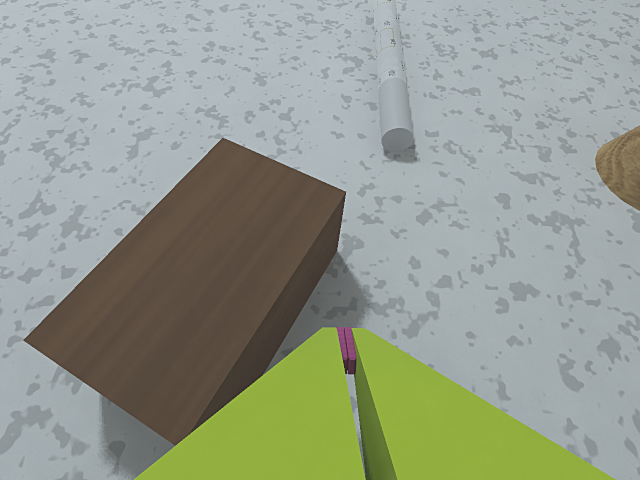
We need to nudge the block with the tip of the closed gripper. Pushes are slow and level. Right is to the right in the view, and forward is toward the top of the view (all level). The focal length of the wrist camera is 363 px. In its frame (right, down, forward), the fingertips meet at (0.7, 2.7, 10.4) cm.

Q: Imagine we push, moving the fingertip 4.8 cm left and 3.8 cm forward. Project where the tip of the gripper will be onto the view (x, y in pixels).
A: (197, 221)

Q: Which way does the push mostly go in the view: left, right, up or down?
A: left

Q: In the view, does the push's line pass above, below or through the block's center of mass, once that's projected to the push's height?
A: Above it

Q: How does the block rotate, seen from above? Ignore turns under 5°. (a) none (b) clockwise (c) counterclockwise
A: c
